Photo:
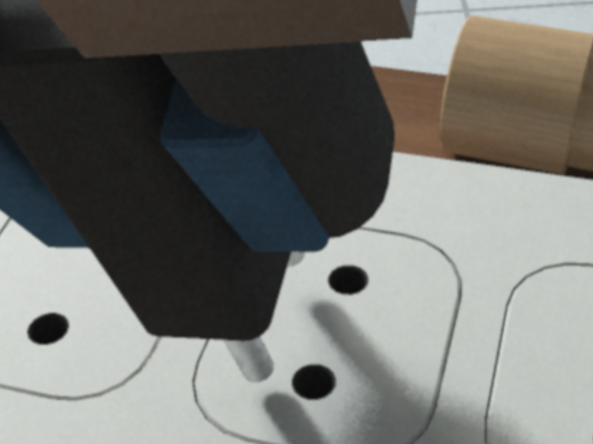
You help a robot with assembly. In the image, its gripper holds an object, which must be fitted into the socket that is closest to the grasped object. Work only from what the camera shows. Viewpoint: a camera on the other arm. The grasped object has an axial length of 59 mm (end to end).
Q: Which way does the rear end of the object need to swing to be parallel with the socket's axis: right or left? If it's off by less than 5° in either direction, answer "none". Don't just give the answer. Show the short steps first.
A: Lower end at (276, 311)
30 mm back along its center line: (204, 161)
If it were straight, that would be at (257, 142)
The difference has a component of 54.0 px left
At about 8.78 px/mm, that's 54.0 / 8.78 = 6.2 mm
Its rear end leans asin(6.2 / 30) = 12° that way, so its lower end points right
Answer: right
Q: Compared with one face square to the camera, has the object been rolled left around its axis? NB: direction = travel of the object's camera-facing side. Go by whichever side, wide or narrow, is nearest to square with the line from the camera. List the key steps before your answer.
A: Across its lower end, its midline runs from (262, 310) to (290, 312)
Square to the camera, that would run from (262, 318) to (289, 305)
So it's rolled about 34° left
Answer: yes
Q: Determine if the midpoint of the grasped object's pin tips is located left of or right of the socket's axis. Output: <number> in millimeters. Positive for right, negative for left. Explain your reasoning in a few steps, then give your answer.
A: Lower end at (276, 311), socket at (331, 328)
Gap along the axis ≈ 3.9 mm
Pushed straight in, it lands at (278, 329)
Its miss has a component of 53.5 px left
Scale that way ≈ 7.1 px/mm
Offset = 53.5 / 7.1 = 7.5 mm
Answer: -7.5
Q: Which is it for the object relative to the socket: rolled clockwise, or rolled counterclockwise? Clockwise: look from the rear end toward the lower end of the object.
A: counterclockwise
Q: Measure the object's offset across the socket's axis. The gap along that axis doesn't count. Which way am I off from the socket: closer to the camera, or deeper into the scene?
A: Deeper into the scene.
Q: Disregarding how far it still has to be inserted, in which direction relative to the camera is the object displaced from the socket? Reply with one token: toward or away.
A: away
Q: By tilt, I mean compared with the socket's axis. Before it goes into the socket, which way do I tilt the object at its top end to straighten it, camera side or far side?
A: Far side
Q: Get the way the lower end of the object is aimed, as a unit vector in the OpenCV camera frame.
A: [0.25, 0.58, 0.77]
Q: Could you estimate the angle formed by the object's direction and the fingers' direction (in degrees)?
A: 14
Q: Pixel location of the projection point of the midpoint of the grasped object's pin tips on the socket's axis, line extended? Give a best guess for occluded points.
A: (331, 310)
